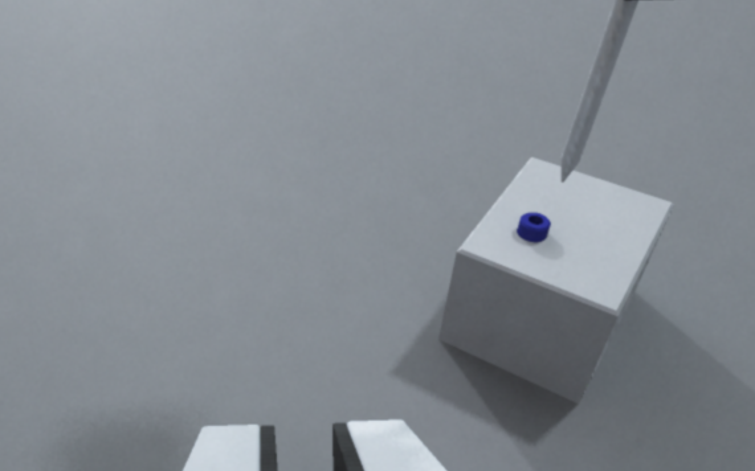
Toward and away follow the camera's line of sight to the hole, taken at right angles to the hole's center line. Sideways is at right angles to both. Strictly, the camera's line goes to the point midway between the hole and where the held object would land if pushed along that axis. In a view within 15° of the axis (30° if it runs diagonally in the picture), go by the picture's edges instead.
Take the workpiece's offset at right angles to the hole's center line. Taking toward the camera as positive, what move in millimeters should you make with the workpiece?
-26.2 mm
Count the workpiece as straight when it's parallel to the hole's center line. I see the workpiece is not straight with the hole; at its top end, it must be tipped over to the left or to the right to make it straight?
It must be tipped to the left.
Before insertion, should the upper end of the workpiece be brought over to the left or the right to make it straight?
left
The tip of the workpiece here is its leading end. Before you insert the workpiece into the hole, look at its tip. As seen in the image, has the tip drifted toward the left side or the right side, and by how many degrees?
The left side, 2 degrees
